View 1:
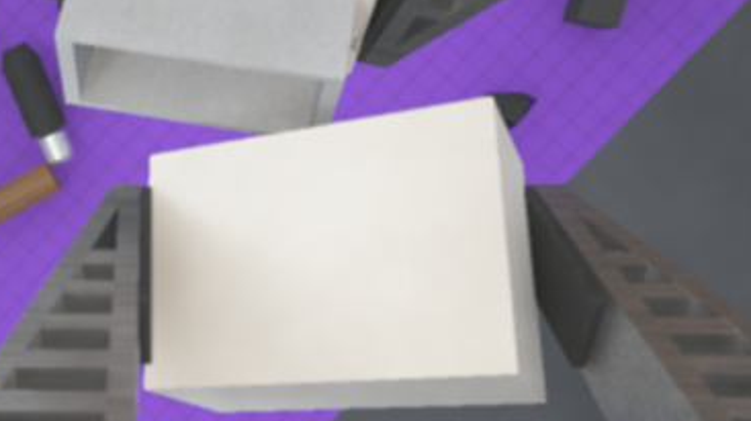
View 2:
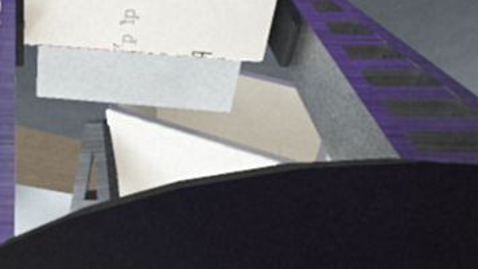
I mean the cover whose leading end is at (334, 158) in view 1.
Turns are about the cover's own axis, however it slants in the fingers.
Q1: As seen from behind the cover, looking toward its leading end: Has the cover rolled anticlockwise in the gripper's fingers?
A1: yes
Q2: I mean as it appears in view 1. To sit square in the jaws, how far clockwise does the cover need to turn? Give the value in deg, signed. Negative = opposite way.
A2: 27
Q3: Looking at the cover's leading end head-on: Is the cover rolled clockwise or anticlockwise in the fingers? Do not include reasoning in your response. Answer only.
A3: clockwise
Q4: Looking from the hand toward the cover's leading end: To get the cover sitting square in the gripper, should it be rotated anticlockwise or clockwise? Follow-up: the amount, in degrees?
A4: 27 deg clockwise
